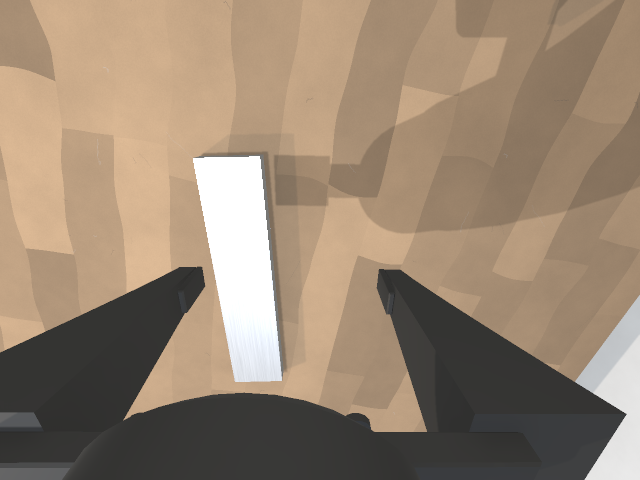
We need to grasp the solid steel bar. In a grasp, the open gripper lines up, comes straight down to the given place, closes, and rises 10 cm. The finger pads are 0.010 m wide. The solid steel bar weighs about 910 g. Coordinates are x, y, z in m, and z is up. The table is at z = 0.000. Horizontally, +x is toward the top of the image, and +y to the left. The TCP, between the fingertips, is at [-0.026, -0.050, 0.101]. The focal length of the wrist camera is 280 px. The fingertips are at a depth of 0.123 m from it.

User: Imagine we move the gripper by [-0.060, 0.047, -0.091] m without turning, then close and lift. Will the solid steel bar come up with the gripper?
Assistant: Yes.
